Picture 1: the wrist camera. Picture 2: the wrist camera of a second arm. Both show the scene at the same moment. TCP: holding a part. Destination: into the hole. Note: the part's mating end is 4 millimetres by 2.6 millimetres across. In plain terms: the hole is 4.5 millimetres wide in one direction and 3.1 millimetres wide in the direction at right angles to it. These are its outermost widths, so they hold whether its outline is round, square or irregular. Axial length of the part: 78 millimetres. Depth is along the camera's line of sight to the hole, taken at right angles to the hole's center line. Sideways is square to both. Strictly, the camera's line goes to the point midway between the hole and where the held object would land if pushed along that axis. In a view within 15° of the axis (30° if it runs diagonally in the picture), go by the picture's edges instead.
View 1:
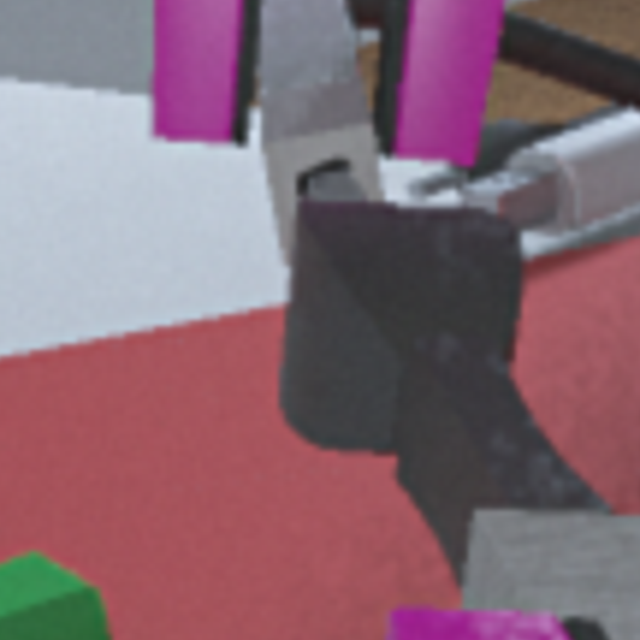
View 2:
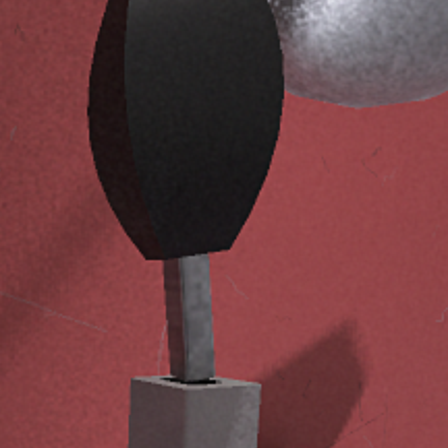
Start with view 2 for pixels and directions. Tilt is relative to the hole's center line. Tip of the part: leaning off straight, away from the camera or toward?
Away

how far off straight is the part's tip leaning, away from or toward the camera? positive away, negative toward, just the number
+4°

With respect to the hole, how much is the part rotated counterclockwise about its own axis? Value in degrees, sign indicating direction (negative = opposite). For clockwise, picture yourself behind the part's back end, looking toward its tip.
-15

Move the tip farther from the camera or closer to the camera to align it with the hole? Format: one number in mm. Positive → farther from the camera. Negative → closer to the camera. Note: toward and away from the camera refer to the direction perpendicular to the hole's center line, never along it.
0.0

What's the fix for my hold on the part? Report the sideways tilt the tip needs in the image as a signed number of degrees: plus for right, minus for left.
-6°

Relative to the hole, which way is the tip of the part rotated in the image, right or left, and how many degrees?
Right, 6 degrees

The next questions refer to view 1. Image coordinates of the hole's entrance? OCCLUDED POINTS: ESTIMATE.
(327, 197)

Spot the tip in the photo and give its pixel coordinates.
(326, 199)

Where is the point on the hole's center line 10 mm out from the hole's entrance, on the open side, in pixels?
(335, 254)

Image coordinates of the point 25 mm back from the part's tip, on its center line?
(412, 351)

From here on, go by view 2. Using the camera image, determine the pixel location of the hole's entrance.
(192, 380)

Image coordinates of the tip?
(193, 376)

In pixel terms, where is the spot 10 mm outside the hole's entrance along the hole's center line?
(199, 255)

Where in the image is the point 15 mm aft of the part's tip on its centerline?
(181, 186)

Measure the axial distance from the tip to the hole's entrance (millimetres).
0.3

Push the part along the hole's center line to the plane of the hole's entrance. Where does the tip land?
(193, 380)

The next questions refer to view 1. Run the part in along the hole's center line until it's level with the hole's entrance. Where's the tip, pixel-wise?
(326, 198)
